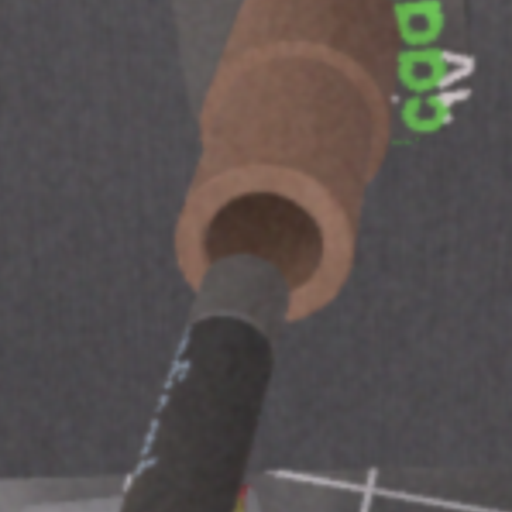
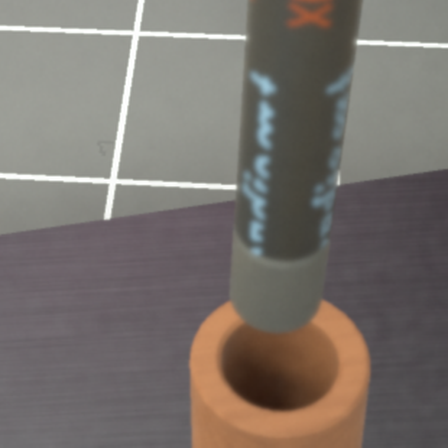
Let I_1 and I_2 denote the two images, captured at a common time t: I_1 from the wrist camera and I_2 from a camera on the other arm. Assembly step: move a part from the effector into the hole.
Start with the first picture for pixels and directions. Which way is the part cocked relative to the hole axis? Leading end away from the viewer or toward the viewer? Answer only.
toward

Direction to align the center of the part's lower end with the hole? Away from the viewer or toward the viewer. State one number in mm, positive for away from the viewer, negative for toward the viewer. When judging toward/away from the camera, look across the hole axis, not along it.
0.7
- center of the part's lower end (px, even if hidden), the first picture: x=246, y=289
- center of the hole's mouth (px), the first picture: x=263, y=248
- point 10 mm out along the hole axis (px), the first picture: x=251, y=293
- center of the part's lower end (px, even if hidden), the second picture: x=274, y=300
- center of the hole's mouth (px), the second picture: x=280, y=358
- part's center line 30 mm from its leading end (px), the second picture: x=294, y=100
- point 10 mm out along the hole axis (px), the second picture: x=282, y=302
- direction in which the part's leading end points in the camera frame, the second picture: [0.00, 0.69, 0.72]
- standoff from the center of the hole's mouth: 10.8 mm
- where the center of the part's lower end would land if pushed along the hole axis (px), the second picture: x=272, y=362
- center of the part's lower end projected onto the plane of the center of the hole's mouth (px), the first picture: x=259, y=241

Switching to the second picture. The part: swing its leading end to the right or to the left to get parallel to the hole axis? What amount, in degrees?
right, 2°

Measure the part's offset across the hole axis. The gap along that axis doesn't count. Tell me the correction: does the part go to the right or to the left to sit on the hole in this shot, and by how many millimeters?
To the right, 0.8 millimeters
